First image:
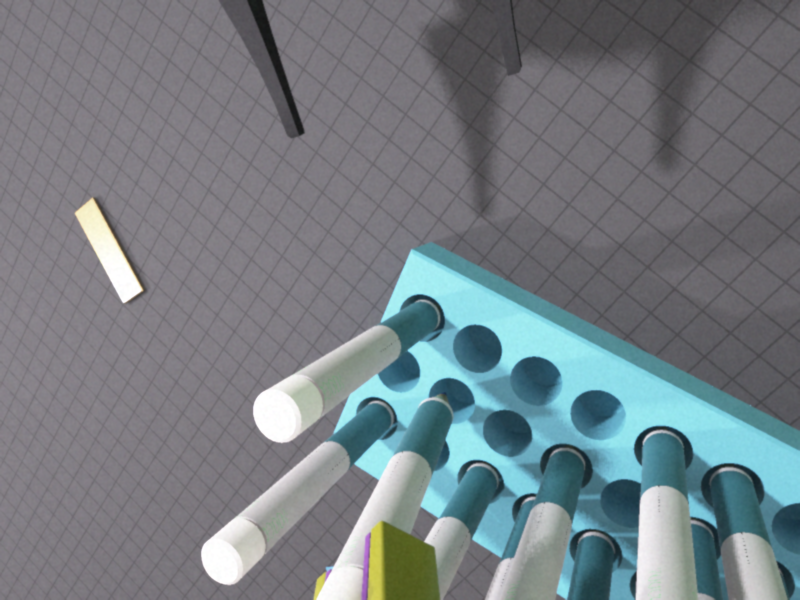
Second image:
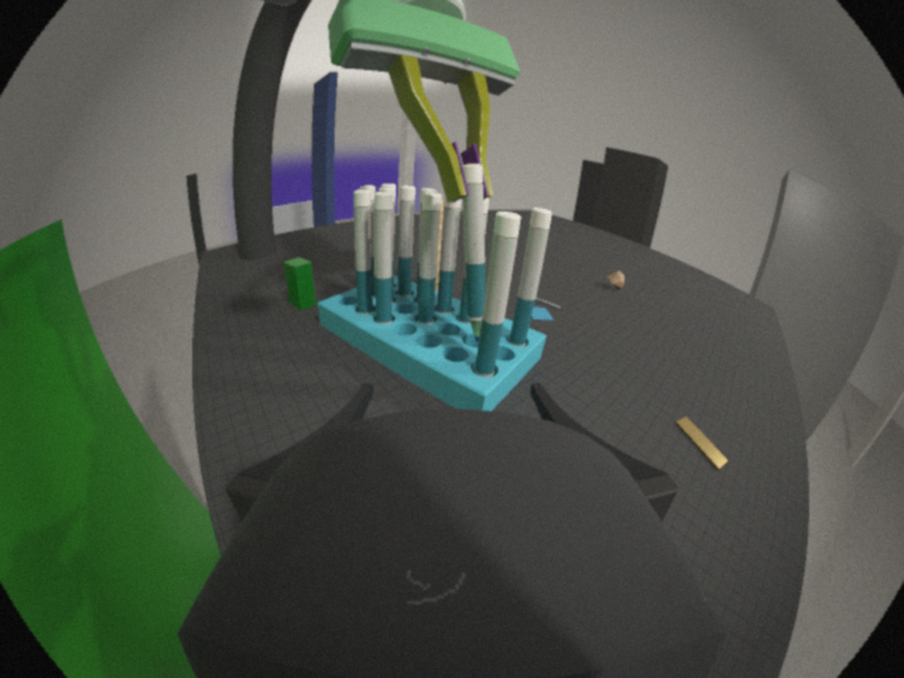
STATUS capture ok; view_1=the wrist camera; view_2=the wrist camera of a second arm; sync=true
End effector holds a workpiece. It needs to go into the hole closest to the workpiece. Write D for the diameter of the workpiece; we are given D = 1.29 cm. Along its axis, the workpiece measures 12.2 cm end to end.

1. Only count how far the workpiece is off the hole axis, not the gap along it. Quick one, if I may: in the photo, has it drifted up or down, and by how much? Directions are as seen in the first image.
Up, 3.4 mm

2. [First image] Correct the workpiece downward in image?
Yes

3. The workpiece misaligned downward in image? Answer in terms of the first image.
No

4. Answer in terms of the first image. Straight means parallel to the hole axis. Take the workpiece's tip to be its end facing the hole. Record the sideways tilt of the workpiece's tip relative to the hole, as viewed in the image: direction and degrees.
Left, 8°

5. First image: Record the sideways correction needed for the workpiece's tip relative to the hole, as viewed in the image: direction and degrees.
Right, 8°

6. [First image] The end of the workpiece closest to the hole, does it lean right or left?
It leans left.

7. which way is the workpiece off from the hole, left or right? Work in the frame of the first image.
left

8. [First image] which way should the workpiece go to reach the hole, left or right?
right
